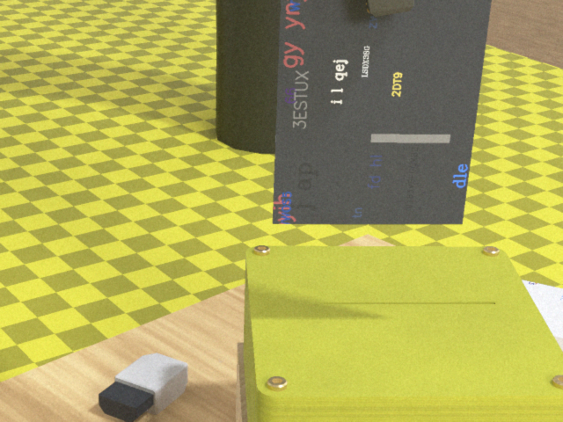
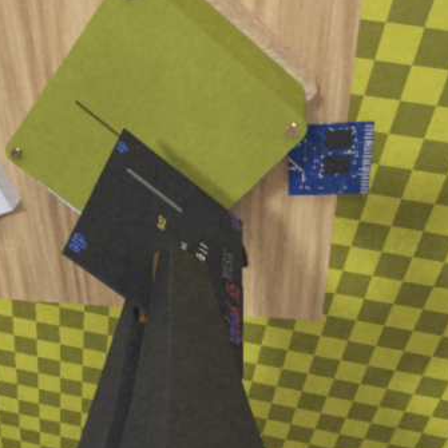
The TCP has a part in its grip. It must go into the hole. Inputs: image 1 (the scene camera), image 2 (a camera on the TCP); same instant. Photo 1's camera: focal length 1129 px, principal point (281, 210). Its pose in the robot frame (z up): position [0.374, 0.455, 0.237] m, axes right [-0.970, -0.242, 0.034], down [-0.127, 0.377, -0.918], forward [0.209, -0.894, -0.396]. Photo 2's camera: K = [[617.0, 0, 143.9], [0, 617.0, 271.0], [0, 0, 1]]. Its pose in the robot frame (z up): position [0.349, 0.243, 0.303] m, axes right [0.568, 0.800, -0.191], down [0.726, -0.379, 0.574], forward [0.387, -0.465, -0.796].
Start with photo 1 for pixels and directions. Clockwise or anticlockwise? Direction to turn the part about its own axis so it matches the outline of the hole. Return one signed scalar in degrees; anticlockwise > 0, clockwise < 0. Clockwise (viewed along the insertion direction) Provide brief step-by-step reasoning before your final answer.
Across its tip, its midline runs from (277, 223) to (457, 224)
Matched to the hole, that would run from (277, 223) to (457, 224)
So it's rolled about 0°
=> 0
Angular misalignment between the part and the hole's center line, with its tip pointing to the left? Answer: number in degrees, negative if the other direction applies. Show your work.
Tip at (367, 224)
50 mm back along its center line: (381, 57)
If it were straight, that would be at (380, 51)
The difference has a component of 2.5 px to the right
At about 3.81 px/mm, that's 2.5 / 3.81 = 0.7 mm
Its tail end leans asin(0.7 / 50) = 1° that way, so its tip points to the left
=> +1
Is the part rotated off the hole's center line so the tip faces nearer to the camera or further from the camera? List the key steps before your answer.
If it were straight, the part would be seen about 66° from end-on
It's seen about 61° from end-on
Its tail end leans 66 - 61 = 5° nearer to the camera, so its tip points further from the camera
=> Further
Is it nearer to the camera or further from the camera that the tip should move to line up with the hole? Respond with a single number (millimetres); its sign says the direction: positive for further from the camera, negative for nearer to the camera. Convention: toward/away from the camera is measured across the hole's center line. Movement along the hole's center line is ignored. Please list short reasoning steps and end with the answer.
Photo 1: tip at (367, 224), hole at (409, 303)
Photo 2: tip at (184, 176), hole at (129, 143)
Let g be the gap along the axis, d the offset away from photo 1's camera, and s the offset to the right in photo 1
s ≈ -14.2 mm
In photo 1 it looks 21.1 mm out along the axis: 0.89 g + 0.46 d + 0.01 s = 21.1
In photo 2 it looks 1.0 mm out along the axis: 0.45 g + 0.83 d - 0.33 s = 1.0
Solving: g = 36.3 mm, d = -24.1 mm
=> +24.1
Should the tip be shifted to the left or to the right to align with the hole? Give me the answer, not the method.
Right
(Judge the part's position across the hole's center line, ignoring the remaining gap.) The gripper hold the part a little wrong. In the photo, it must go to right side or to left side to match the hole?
Right side
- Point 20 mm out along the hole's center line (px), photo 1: (414, 245)
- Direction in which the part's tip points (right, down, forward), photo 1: [-0.04, 0.88, 0.48]
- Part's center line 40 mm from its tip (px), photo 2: (173, 228)
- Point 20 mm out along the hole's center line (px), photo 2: (118, 164)
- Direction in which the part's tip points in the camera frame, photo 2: [0.13, -0.52, 0.84]
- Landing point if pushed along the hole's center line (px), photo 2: (197, 134)
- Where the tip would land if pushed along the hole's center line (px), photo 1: (359, 337)
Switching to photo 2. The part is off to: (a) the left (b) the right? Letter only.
b
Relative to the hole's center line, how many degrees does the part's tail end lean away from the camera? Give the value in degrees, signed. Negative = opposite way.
-5
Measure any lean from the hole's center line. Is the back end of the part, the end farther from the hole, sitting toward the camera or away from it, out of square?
Toward the camera
